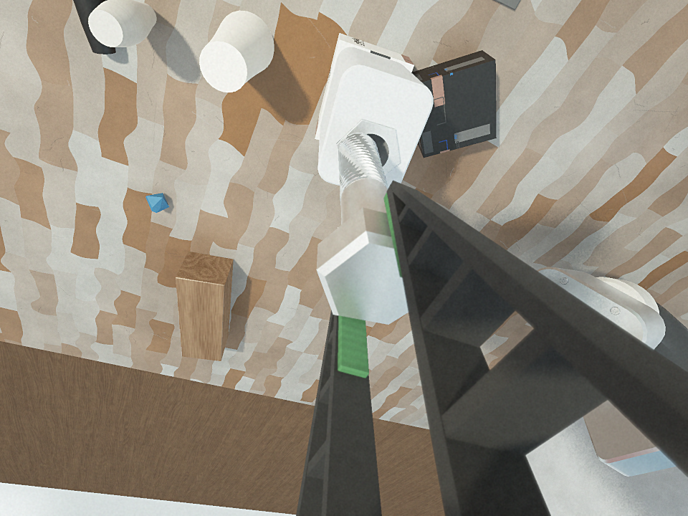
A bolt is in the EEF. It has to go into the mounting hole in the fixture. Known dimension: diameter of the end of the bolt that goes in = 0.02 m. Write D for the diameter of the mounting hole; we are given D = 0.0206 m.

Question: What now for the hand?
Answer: Shift the bolt 5.3 mm to the right and 3.3 mm further from the camera. Then push it straight in.

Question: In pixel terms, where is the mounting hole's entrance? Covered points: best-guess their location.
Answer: [369, 153]

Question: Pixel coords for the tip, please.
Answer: [357, 151]

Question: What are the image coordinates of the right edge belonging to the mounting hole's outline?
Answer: [388, 148]

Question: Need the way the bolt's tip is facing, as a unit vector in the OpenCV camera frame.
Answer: [-0.03, -0.61, 0.79]

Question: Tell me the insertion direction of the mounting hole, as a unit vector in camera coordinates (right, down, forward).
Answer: [-0.04, -0.59, 0.80]

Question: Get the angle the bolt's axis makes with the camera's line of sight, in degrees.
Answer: 21°

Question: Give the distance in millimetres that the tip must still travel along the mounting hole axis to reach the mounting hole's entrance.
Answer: 1.3 mm

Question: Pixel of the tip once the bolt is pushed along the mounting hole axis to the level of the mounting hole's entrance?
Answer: [357, 150]

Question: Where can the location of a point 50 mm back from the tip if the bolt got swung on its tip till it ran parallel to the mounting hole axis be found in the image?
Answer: [366, 196]
